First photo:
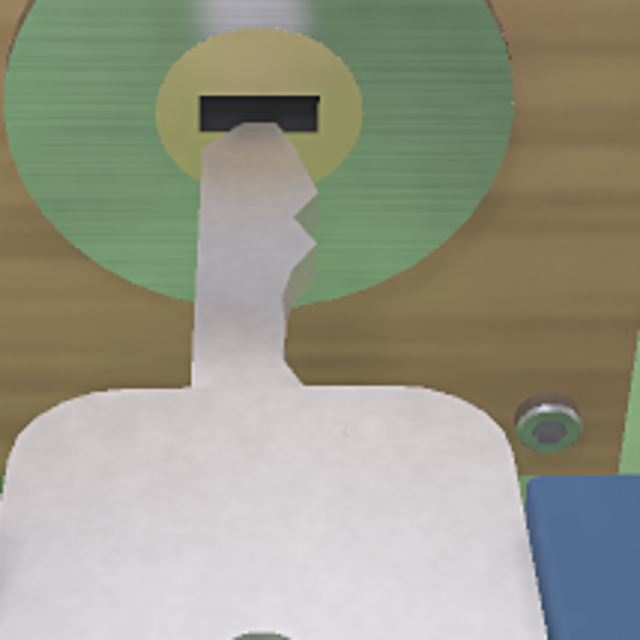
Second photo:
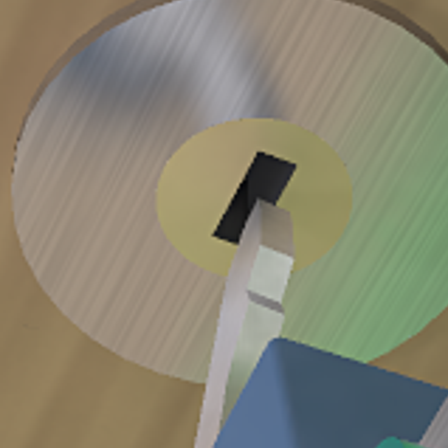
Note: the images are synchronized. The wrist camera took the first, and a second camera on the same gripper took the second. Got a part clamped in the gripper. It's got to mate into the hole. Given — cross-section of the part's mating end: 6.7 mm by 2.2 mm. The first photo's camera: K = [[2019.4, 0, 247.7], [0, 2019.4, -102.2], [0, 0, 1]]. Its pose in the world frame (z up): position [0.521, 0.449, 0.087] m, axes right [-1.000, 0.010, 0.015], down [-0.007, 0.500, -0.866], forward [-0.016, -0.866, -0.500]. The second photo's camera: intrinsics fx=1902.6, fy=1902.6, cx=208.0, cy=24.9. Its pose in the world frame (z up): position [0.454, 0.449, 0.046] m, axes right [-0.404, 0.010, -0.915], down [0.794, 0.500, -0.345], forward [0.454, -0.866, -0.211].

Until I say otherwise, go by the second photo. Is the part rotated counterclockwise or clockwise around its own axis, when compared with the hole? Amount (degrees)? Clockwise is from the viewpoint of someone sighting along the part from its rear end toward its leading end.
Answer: Counterclockwise, 2°

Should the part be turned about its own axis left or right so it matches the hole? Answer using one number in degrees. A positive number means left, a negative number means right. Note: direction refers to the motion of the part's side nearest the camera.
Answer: -2

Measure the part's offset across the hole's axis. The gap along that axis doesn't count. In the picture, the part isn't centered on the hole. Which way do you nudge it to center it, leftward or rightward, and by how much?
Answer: Leftward, 1 mm

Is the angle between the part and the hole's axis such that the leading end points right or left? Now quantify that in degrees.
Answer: Right, 7°

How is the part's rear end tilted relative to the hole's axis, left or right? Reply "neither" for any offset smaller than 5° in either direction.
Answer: Left

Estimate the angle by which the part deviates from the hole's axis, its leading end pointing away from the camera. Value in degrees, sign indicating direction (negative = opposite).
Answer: +3

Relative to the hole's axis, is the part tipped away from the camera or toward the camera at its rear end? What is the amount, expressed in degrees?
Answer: Toward, 3°

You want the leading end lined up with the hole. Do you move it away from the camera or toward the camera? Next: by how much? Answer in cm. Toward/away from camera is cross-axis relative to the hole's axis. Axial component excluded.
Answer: 0.0 cm

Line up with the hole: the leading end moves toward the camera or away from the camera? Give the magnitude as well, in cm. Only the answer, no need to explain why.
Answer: 0.0 cm

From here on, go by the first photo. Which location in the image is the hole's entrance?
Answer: [259, 113]

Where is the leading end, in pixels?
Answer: [259, 139]

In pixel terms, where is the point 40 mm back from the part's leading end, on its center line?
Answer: [261, 596]

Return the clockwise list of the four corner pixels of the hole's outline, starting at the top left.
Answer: [199, 95], [319, 95], [318, 132], [199, 132]

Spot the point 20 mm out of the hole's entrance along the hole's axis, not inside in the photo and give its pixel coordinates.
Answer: [264, 338]

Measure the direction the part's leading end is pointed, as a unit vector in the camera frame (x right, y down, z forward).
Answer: [0.00, -0.38, 0.93]

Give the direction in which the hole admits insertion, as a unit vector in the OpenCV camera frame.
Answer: [-0.01, -0.50, 0.87]

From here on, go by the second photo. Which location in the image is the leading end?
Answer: [268, 217]

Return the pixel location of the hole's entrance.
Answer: [254, 200]

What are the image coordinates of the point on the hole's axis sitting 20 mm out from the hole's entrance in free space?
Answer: [265, 409]

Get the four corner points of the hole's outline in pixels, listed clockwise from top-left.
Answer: [258, 149], [298, 164], [250, 249], [211, 235]

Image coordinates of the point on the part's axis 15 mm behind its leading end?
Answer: [244, 361]

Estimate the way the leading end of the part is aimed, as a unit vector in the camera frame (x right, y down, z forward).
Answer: [0.12, -0.46, 0.88]

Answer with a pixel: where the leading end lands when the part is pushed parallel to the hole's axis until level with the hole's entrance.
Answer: [267, 205]

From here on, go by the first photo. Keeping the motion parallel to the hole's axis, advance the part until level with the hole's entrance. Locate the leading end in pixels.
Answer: [259, 126]

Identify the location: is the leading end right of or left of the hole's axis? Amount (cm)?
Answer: 0.0 cm
